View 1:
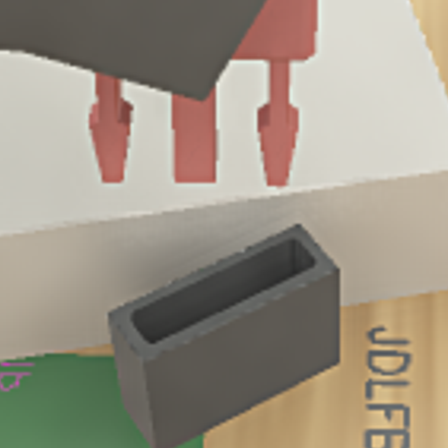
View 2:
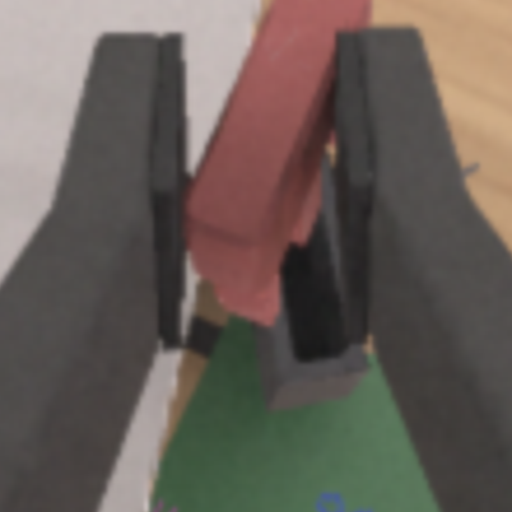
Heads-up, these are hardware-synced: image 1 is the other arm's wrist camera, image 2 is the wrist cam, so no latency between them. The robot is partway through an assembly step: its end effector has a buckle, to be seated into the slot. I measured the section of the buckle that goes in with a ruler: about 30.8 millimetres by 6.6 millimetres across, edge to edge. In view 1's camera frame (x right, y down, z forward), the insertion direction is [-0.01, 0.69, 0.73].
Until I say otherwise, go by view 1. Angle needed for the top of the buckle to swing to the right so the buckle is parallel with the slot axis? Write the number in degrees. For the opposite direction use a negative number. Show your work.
Bottom at (195, 172)
10 mm back along its center line: (194, 118)
If it were straight, that would be at (191, 124)
The difference has a component of 4.1 px to the right
At about 6.82 px/mm, that's 4.1 / 6.82 = 0.6 mm
Its top leans asin(0.6 / 10) = 3° that way, so its bottom points to the left
So: -3
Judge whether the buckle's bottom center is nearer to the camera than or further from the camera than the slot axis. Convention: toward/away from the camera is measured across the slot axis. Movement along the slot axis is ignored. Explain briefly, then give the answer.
View 1: bottom at (195, 172), slot at (224, 288)
View 2: bottom at (288, 215), slot at (302, 245)
Let g be the gap along the axis, d the offset away from view 1's camera, and s the offset to the right in view 1
s ≈ -2.8 mm
In view 1 it looks 18.2 mm out along the axis: 0.65 g + 0.76 d + 0.01 s = 18.2
In view 2 it looks -3.0 mm across the axis (right is positive): -0.99 d - 0.11 s = -3.0
Solving: g = 24.1 mm, d = 3.3 mm
So: further
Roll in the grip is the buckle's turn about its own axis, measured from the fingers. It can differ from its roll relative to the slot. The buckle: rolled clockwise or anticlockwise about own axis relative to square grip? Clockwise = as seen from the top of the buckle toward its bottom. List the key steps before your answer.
Across its bottom, its midline runs from (104, 170) to (287, 174)
Square in the fingers, that would run from (108, 192) to (279, 153)
So it's rolled about 23° clockwise
So: clockwise
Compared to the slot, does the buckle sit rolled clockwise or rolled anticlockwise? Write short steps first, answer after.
Across its bottom, its midline runs from (104, 170) to (287, 174)
Matched to the slot, that would run from (113, 199) to (273, 146)
So it's rolled about 32° clockwise
So: clockwise
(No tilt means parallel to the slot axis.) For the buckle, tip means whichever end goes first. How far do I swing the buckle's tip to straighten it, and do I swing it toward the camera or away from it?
8°, away from the camera
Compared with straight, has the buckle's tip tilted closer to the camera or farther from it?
Closer to the camera.
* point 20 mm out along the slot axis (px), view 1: (217, 204)
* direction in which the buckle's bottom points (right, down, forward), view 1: [-0.05, 0.78, 0.63]
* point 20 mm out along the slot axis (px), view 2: (316, 210)
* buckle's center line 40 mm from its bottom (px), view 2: (279, 87)
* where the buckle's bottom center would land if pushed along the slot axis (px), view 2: (273, 258)
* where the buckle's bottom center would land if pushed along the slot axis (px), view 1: (206, 275)
